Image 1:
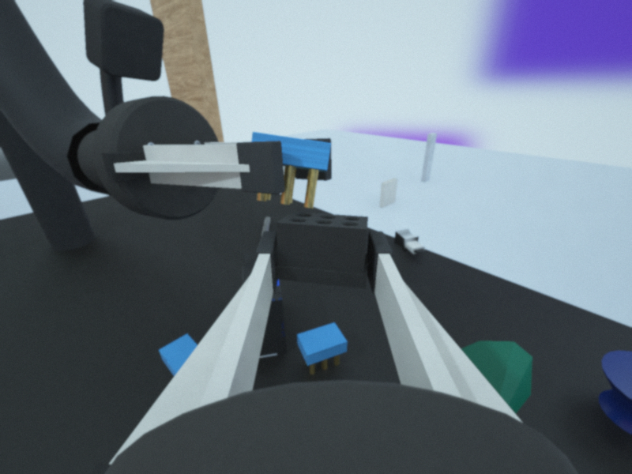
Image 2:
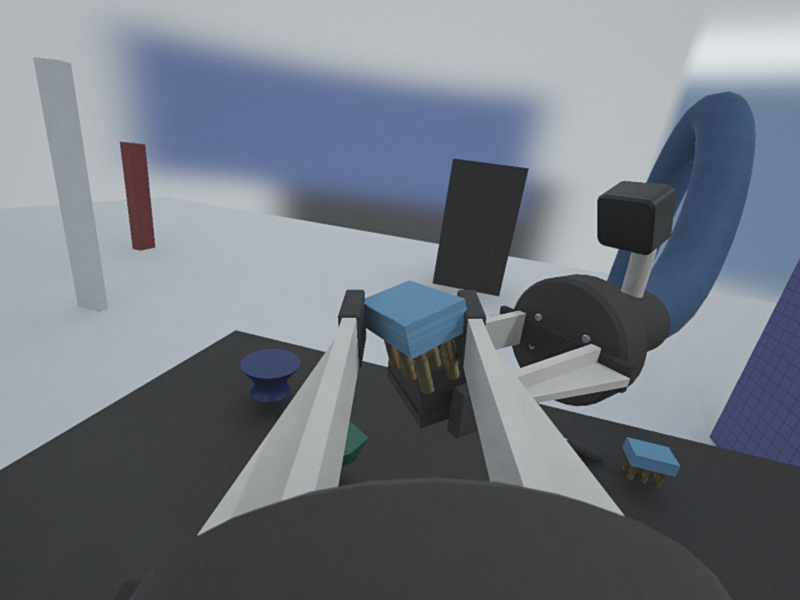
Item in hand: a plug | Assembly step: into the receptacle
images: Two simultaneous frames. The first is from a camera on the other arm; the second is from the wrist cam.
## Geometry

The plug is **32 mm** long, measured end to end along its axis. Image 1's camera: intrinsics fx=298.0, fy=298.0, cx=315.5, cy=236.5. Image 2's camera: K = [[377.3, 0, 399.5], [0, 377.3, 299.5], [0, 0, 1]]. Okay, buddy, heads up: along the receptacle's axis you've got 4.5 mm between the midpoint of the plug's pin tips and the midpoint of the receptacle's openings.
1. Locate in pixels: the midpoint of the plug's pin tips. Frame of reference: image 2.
(423, 370)
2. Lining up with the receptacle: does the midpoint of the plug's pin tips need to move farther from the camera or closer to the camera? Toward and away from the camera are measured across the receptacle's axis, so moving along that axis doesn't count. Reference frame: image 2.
farther
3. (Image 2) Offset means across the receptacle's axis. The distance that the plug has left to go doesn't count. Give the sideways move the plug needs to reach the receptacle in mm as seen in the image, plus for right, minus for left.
+3 mm
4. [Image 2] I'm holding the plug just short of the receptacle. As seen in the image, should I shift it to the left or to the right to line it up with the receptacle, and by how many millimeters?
To the right, 3 mm
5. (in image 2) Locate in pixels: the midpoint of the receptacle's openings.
(428, 345)
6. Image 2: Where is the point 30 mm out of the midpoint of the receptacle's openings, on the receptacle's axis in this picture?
(424, 287)
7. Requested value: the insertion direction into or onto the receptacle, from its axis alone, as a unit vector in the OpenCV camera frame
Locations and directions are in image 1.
[-0.03, 0.96, 0.27]
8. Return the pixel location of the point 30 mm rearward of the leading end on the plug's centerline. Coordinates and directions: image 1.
(293, 144)
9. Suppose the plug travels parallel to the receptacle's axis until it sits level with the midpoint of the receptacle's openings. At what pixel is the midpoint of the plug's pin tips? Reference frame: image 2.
(424, 380)
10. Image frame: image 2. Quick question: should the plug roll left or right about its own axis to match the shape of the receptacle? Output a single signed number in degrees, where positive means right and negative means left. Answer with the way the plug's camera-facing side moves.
-9
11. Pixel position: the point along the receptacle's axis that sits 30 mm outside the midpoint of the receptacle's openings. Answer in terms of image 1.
(328, 154)
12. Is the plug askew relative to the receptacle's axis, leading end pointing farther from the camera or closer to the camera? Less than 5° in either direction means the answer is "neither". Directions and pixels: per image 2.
neither
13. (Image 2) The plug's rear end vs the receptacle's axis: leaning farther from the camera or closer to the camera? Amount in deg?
farther, 3°
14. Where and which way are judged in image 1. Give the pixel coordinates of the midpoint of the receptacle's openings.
(325, 219)
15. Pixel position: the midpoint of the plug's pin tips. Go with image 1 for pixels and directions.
(286, 203)
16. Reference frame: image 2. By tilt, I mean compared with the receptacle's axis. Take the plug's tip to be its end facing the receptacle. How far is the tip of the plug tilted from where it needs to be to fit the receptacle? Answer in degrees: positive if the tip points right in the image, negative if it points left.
+8°
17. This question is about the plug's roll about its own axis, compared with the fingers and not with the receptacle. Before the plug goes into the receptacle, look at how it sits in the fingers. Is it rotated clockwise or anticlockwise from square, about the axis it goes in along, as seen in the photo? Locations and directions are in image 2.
It's rotated anticlockwise from square.
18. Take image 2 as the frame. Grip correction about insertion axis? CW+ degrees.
+31°
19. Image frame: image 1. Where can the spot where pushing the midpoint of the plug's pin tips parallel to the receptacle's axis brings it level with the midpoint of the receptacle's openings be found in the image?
(286, 211)
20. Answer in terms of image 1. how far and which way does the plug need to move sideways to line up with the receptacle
20 mm right
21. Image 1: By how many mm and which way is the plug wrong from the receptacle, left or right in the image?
20 mm left
